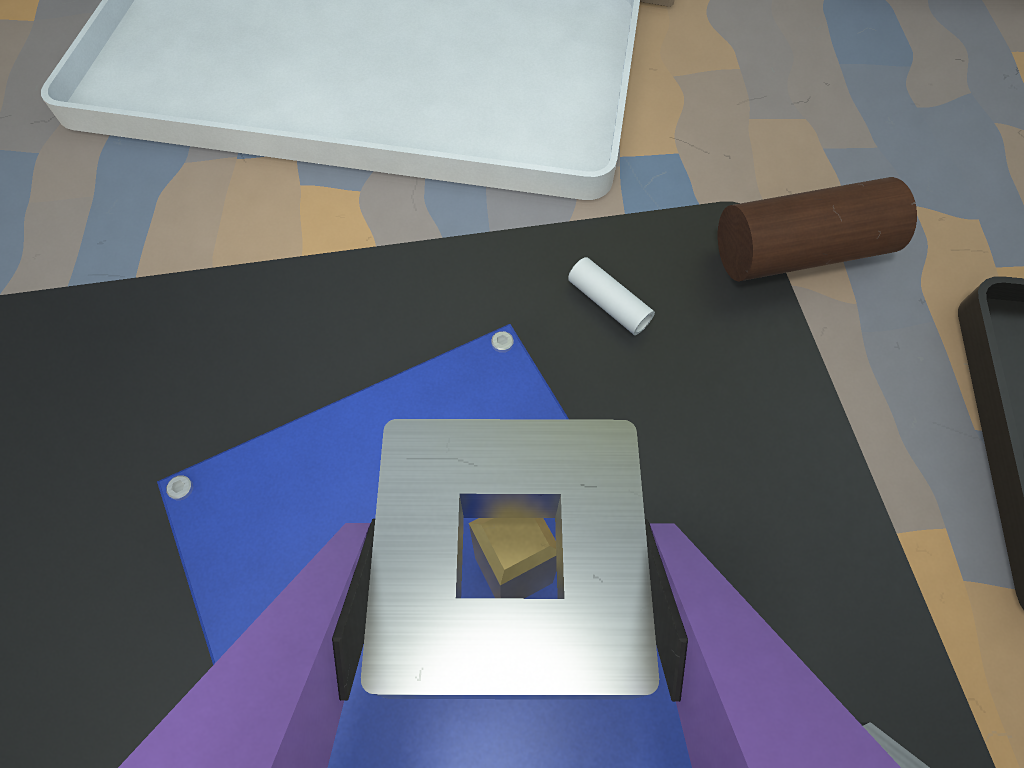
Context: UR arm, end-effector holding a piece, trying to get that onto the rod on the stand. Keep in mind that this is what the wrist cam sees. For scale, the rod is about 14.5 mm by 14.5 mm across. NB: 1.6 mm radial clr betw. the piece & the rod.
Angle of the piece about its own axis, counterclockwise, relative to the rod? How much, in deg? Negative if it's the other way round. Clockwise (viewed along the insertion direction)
-28
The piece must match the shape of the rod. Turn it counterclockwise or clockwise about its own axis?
counterclockwise
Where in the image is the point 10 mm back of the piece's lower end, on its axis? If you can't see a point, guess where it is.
(509, 551)
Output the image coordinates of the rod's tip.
(515, 535)
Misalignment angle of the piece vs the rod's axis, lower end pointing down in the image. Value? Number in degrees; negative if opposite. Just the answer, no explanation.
0
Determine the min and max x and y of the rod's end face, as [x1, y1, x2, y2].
[481, 501, 549, 569]
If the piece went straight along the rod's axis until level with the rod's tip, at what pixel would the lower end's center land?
(509, 576)
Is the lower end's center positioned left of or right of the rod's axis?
left
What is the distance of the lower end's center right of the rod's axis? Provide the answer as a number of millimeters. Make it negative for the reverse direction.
-1.2
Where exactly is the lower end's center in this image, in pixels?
(509, 564)
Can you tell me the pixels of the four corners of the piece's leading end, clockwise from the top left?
(395, 448), (623, 449), (643, 699), (375, 698)
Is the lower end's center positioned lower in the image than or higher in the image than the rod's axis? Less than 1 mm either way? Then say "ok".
lower
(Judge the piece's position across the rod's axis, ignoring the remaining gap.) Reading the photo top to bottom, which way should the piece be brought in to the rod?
Toward the top
